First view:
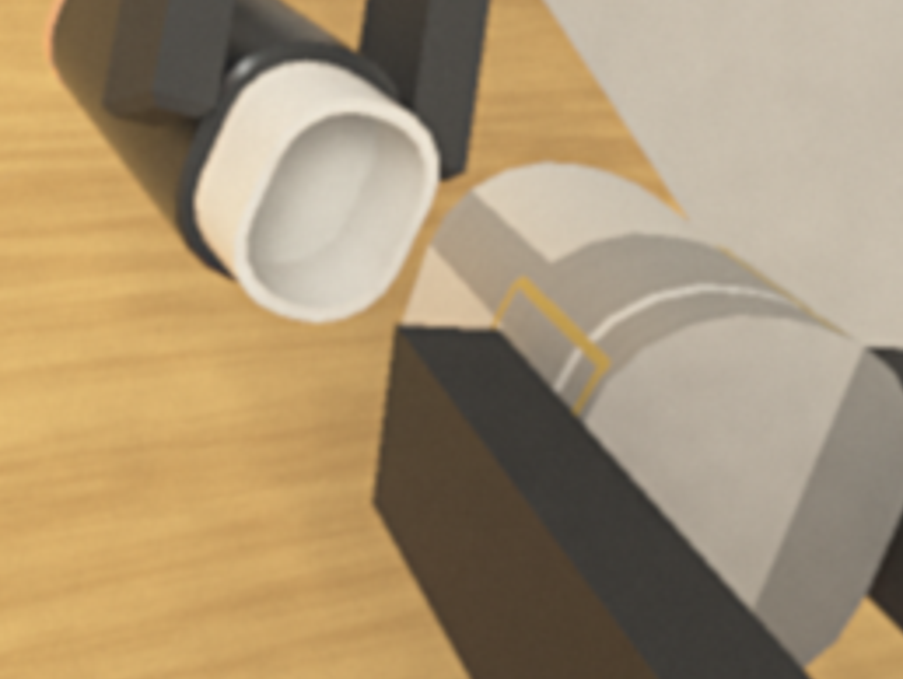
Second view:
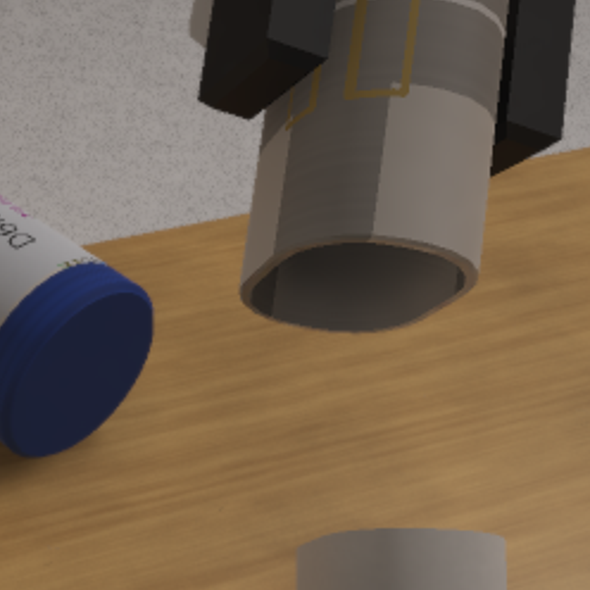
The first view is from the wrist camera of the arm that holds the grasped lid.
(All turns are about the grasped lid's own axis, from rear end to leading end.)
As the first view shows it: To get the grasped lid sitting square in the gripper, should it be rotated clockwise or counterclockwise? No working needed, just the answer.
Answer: counterclockwise
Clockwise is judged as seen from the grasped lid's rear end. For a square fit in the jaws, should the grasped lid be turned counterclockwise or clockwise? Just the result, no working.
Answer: counterclockwise
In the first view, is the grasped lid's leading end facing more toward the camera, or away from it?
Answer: away
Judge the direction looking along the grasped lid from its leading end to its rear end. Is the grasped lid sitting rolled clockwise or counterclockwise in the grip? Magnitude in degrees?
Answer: 11° counterclockwise
